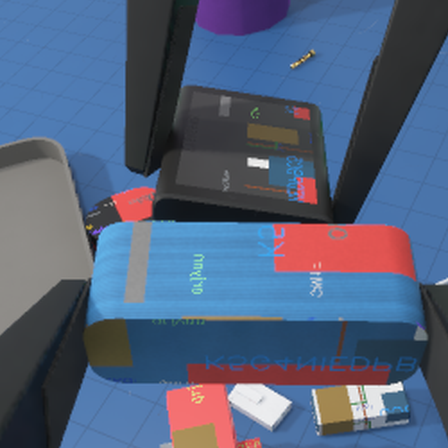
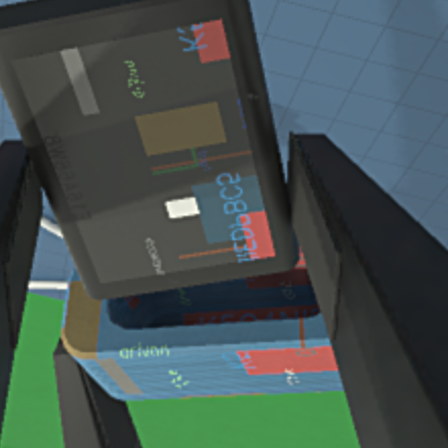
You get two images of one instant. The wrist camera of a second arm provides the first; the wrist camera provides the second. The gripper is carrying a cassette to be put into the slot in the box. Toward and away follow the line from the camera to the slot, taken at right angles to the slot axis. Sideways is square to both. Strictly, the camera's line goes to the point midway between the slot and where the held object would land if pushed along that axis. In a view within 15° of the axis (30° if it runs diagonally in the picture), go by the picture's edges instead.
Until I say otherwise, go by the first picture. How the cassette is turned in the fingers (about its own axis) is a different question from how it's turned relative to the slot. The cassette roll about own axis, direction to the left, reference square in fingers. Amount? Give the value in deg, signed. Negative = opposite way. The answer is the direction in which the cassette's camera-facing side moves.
2.1

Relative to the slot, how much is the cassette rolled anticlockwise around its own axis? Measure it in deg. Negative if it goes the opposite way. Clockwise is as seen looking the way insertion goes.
7.1

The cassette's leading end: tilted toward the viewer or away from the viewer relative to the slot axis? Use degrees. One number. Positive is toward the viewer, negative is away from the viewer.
15.4

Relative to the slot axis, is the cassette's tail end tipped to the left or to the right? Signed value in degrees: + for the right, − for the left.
1.4
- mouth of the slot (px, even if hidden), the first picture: x=254, y=256
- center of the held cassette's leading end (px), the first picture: x=243, y=222
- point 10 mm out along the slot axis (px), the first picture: x=254, y=220
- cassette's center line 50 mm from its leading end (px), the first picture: x=248, y=121
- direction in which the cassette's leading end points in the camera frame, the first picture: [-0.01, 0.57, -0.82]
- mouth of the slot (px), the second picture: x=217, y=291
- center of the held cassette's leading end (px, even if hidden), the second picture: x=192, y=270
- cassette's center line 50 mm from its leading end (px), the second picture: x=122, y=47
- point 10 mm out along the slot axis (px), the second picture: x=204, y=268
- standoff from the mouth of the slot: 9.4 mm
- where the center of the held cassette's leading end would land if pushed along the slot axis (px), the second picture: x=204, y=292
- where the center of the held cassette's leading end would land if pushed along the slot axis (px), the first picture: x=242, y=256

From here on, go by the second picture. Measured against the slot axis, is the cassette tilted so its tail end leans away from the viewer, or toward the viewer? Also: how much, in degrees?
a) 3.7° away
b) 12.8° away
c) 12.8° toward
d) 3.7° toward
b
